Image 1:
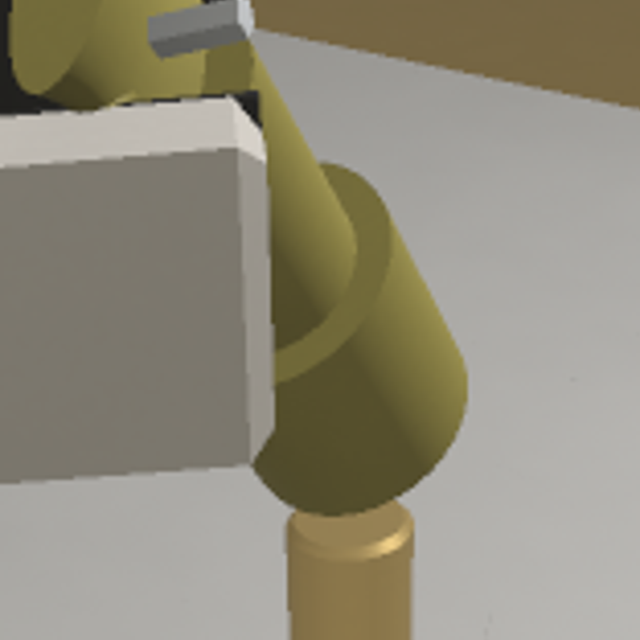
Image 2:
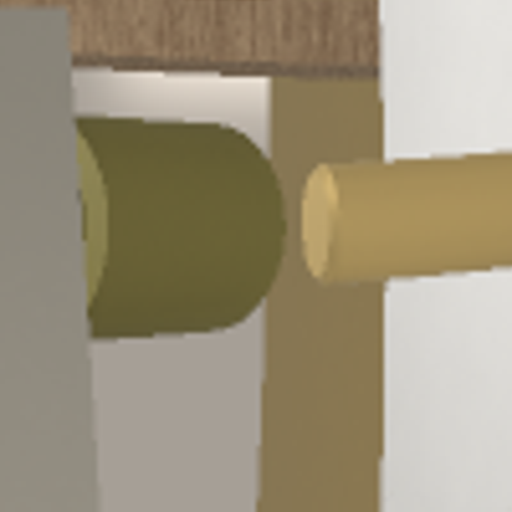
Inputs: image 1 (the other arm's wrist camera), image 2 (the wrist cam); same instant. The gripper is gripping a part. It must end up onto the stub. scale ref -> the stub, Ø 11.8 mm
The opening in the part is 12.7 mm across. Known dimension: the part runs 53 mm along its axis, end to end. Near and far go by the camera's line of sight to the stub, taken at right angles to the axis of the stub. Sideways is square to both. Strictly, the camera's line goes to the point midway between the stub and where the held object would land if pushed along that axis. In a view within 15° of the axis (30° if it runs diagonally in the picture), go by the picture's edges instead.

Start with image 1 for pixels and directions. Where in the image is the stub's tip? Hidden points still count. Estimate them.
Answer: (349, 517)
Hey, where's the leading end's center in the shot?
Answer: (357, 413)
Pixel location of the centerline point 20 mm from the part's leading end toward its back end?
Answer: (271, 279)
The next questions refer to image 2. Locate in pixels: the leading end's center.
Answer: (209, 227)
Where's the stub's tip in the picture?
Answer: (315, 225)
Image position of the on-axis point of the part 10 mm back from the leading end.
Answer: (128, 228)
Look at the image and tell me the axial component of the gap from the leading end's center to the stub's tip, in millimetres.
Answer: 10.1
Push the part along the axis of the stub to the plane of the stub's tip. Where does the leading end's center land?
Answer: (312, 222)
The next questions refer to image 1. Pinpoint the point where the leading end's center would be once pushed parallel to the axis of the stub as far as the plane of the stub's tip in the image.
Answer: (357, 514)
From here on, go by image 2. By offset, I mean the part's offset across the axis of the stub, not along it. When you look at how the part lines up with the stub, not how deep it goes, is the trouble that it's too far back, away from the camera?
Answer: Yes
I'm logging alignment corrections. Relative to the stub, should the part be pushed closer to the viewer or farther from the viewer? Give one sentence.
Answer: It should be pushed closer to the viewer.
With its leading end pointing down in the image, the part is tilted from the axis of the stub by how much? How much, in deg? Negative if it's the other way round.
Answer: 1
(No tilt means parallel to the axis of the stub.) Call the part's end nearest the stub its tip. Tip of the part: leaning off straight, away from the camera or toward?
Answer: Away
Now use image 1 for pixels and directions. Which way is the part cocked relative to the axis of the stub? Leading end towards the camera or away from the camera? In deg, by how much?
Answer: 29° away
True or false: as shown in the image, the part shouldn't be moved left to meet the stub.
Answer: False
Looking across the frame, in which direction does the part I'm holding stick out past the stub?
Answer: To the right.
